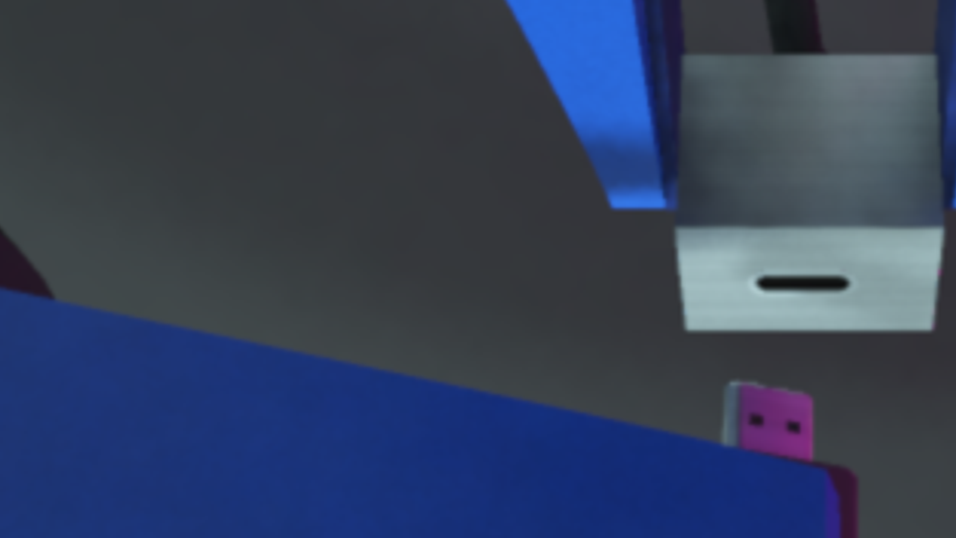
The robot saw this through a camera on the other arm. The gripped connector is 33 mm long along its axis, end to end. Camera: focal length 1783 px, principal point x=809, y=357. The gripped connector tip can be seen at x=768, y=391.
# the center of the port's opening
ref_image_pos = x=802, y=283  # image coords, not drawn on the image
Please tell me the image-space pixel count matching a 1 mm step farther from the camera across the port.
6.0

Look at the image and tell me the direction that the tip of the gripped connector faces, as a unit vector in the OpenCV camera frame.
[0.00, -0.93, 0.37]

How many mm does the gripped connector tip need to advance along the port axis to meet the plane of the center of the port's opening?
12 mm

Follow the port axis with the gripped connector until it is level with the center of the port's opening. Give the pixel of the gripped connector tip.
x=769, y=271

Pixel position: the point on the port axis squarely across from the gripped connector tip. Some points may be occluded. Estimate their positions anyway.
x=802, y=401

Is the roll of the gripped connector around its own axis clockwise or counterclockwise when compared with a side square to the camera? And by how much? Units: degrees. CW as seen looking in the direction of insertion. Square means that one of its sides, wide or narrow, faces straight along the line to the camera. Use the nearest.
28° clockwise

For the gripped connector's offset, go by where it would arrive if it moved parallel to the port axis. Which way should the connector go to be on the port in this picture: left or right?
right

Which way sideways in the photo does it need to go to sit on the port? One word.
right

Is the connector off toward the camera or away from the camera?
toward the camera

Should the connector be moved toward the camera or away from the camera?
away from the camera

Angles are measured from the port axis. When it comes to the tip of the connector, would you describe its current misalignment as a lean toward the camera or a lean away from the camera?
Toward

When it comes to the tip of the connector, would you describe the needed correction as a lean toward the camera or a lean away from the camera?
Away

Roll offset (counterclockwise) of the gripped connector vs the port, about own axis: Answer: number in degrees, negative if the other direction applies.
-30
